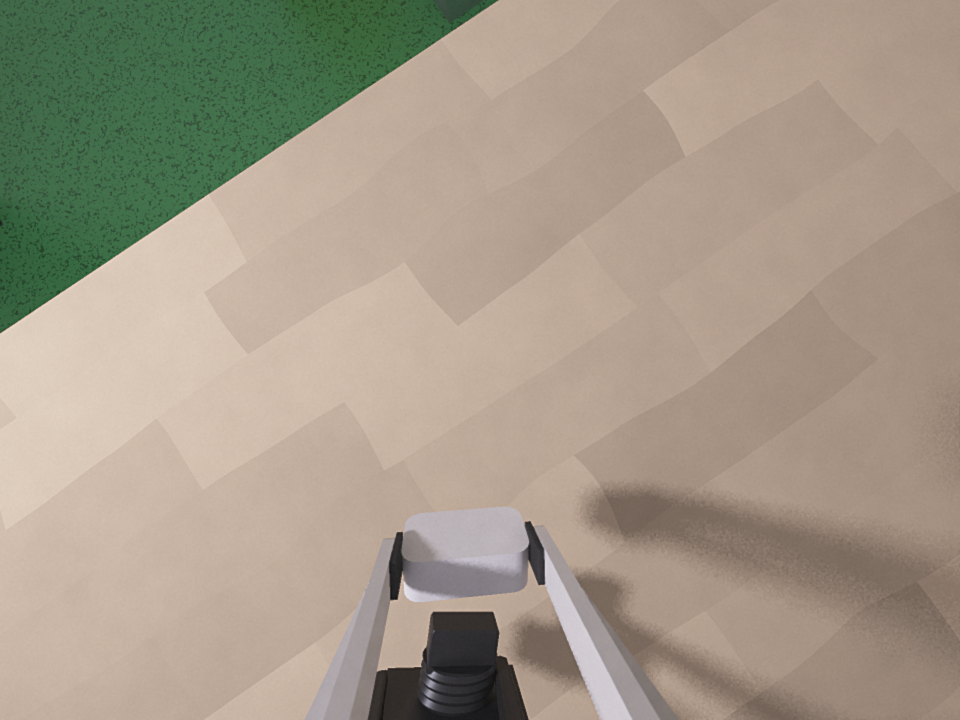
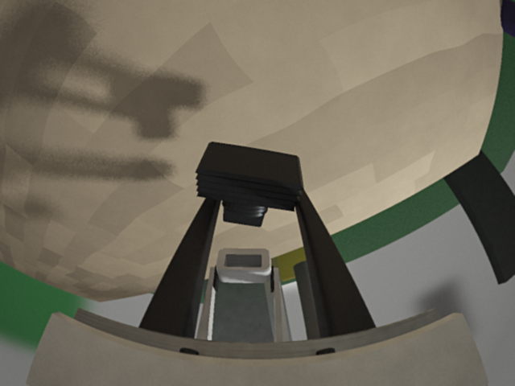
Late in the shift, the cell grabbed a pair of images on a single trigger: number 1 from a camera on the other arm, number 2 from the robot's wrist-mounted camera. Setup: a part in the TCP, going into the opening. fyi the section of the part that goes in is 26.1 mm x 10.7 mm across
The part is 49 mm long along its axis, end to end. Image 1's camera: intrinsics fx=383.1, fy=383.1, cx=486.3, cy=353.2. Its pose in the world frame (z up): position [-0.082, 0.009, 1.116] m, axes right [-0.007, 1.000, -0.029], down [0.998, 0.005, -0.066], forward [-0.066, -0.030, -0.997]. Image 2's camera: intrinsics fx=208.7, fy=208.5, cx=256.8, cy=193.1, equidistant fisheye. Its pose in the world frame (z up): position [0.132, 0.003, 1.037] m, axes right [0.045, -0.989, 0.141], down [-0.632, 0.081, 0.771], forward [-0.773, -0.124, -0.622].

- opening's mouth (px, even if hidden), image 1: (466, 575)
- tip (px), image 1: (464, 620)
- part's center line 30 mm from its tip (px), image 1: (455, 695)
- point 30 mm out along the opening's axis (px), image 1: (468, 645)
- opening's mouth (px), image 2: (243, 260)
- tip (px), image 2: (242, 218)
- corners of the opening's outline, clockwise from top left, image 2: (225, 254), (261, 254), (262, 267), (223, 266)
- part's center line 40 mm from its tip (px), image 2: (250, 173)
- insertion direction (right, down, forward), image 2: [0.00, 0.84, 0.55]
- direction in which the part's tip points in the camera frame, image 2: [-0.16, 0.70, 0.70]
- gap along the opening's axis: 31.6 mm
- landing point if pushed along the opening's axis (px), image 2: (244, 249)
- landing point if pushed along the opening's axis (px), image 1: (463, 551)
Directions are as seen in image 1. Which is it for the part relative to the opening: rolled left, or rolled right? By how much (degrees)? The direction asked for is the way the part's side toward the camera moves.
right, 3°
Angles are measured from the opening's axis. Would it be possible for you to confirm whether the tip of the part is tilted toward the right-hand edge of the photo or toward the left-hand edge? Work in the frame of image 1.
It is tilted toward the right-hand edge.
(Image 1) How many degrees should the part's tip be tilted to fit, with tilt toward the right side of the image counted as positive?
-8°
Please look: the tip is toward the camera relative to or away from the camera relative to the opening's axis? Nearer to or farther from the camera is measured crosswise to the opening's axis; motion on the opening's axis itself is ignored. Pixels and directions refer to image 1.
away
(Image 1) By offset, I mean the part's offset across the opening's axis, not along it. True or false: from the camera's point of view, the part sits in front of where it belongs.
False
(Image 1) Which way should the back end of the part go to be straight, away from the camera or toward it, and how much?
Away from the camera, 12 degrees.
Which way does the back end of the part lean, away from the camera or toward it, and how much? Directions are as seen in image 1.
Toward the camera, 12 degrees.
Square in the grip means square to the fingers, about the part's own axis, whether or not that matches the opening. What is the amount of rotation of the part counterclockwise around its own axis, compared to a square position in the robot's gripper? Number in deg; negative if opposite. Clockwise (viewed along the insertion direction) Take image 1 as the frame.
-4
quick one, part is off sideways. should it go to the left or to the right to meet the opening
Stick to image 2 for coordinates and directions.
to the left
